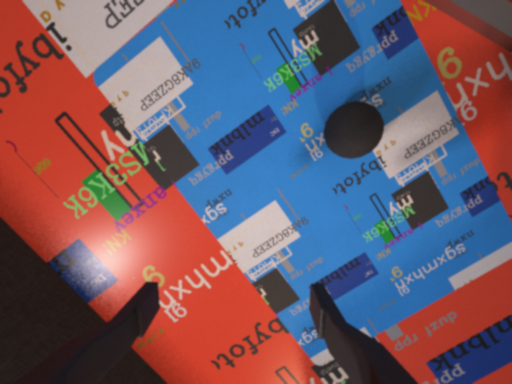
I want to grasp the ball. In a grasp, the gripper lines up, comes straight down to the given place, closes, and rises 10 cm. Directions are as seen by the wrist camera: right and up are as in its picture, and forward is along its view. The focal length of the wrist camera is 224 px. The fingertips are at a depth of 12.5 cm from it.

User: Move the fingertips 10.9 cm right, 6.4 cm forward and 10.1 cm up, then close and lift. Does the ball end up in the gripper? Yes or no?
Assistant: Yes

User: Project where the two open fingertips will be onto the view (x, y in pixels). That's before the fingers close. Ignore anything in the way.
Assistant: (321, 140) and (420, 141)

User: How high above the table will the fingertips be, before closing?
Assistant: 2.9 cm
